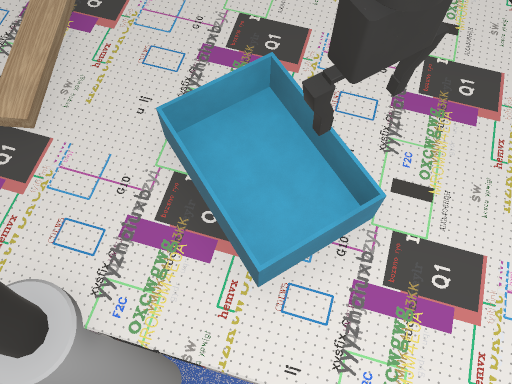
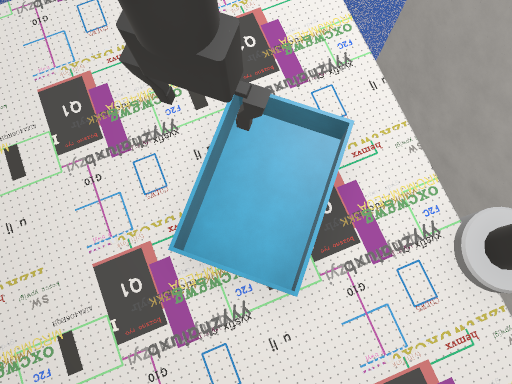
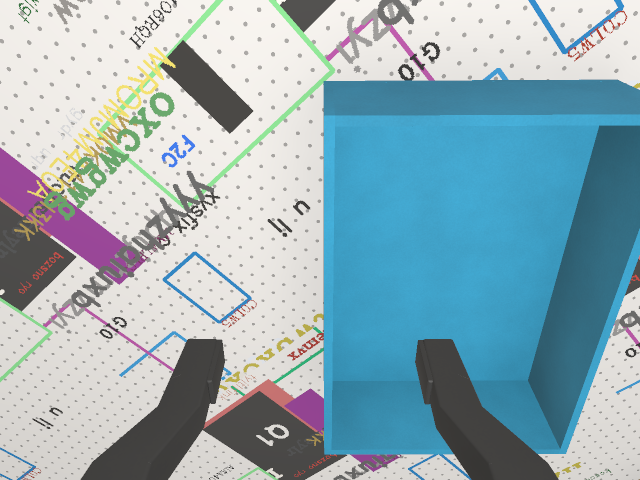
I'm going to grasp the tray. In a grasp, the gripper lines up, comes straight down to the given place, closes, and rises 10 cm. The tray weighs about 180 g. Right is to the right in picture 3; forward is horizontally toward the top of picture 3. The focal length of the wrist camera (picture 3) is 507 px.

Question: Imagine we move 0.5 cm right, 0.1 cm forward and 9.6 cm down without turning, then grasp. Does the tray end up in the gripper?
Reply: Yes

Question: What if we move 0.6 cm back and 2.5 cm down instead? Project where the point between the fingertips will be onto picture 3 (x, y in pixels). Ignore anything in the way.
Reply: (320, 316)

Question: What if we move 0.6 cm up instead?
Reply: (320, 363)

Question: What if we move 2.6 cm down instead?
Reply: (320, 301)

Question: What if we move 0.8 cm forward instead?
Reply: (320, 332)

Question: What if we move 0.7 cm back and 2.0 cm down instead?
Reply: (320, 326)

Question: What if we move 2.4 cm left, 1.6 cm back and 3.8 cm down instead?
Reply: (260, 313)

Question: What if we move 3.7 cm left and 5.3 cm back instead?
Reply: (222, 455)

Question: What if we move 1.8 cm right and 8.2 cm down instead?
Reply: (358, 228)
